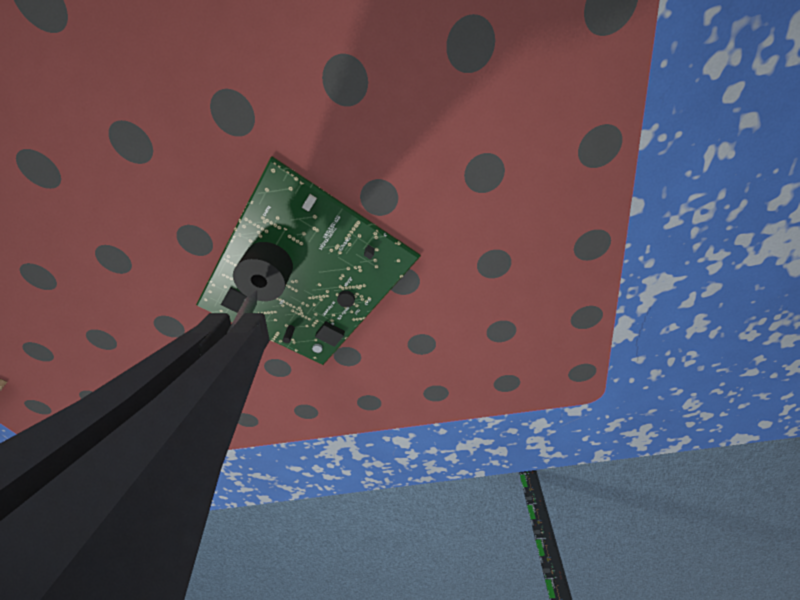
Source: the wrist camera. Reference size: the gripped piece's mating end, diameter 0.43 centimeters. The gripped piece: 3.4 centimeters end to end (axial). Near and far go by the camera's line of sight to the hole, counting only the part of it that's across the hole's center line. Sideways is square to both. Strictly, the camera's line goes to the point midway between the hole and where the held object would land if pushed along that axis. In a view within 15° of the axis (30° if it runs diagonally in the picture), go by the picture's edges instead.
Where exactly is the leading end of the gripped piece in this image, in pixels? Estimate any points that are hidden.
[256, 291]
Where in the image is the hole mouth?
[258, 281]
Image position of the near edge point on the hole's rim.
[262, 275]
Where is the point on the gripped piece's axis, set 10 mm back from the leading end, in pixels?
[247, 308]
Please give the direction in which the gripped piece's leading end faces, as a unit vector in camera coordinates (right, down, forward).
[0.01, -0.62, 0.78]
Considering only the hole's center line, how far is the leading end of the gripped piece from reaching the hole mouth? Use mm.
4.8 mm
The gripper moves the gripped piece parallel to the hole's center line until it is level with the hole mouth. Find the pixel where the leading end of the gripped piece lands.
[260, 283]
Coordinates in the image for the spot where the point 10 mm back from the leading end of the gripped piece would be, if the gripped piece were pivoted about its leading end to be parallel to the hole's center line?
[247, 308]
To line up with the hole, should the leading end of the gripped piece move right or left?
Left
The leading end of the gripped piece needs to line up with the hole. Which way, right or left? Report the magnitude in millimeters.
0.9 mm left
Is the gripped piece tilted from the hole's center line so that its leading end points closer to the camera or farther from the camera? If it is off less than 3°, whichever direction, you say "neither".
neither
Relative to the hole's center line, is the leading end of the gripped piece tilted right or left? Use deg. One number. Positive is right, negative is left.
-0.8
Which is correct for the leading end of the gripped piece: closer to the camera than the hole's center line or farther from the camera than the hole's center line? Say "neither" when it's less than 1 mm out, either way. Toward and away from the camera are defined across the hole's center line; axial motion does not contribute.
neither
